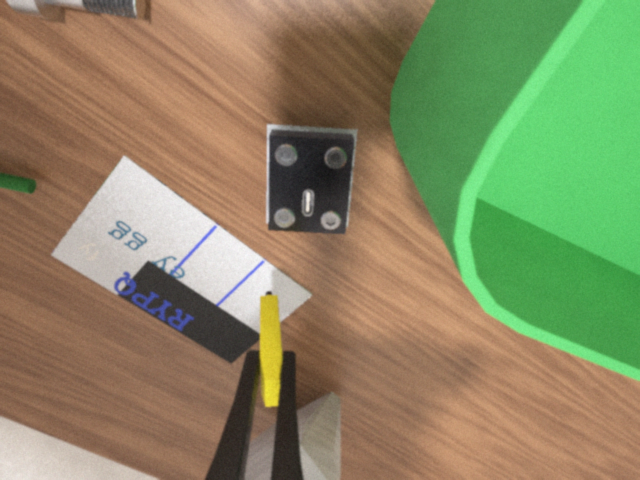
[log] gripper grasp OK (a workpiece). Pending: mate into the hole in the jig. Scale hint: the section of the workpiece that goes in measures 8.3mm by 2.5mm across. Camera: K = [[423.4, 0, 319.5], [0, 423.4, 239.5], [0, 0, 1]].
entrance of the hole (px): (308, 203)
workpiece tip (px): (268, 300)
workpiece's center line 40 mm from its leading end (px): (272, 387)
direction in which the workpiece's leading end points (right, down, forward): [-0.13, -0.45, 0.88]
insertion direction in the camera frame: [-0.01, -0.44, 0.90]
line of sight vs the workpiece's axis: 35°
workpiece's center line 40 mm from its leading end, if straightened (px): (253, 387)
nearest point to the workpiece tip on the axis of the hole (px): (307, 212)
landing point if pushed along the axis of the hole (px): (271, 287)

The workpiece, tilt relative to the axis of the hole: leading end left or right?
left

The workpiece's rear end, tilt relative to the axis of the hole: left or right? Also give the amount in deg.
right, 7°

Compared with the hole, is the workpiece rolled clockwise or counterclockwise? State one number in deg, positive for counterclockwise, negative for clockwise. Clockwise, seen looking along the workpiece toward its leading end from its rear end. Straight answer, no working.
+1

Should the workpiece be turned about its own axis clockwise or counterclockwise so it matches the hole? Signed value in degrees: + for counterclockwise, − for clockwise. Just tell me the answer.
-1

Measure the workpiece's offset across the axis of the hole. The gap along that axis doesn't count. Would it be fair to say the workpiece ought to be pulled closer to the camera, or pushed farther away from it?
pulled

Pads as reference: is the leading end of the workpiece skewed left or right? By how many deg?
left, 7°
